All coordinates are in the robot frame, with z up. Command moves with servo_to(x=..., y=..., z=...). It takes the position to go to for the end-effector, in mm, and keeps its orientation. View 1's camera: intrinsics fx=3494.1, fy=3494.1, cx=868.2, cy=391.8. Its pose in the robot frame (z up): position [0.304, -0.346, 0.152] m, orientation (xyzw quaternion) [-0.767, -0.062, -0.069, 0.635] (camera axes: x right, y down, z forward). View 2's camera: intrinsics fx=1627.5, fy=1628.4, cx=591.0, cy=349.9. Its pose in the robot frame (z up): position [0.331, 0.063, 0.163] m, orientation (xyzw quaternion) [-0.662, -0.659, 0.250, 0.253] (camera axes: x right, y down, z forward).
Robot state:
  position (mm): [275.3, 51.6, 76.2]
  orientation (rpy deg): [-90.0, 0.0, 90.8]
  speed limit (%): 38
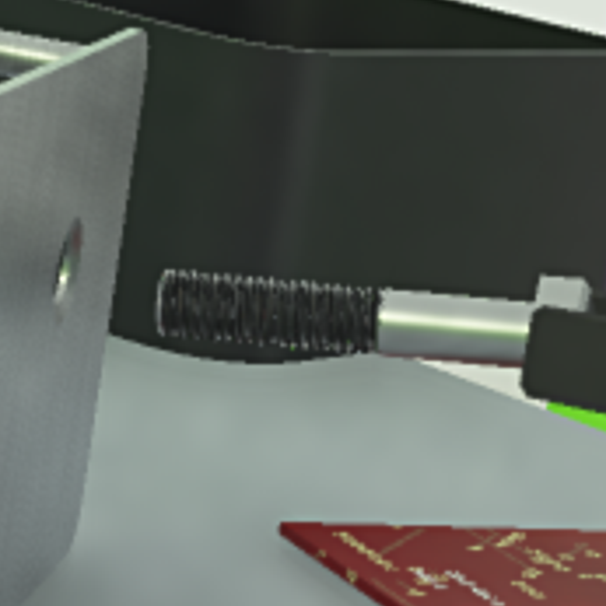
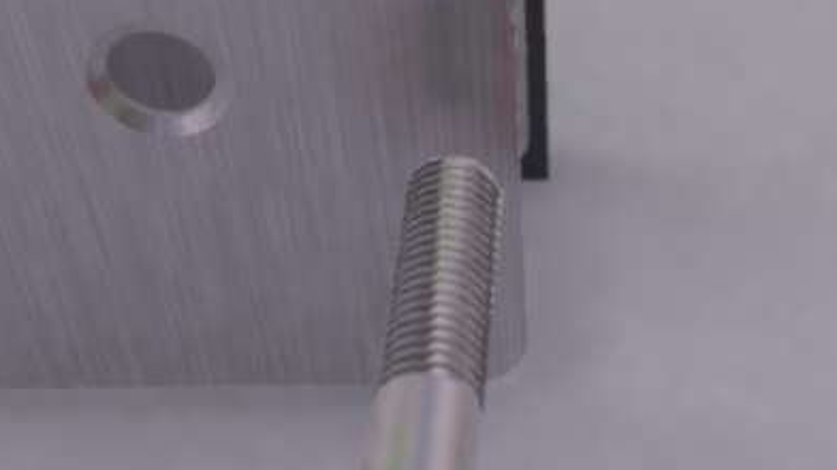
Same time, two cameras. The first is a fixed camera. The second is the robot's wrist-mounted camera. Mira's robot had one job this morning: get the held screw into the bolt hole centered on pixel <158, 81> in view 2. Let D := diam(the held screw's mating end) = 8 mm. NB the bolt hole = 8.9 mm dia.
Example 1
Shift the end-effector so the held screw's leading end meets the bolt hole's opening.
servo_to(x=268.9, y=27.4, z=82.6)
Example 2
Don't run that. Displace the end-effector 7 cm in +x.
servo_to(x=345.3, y=51.6, z=76.2)
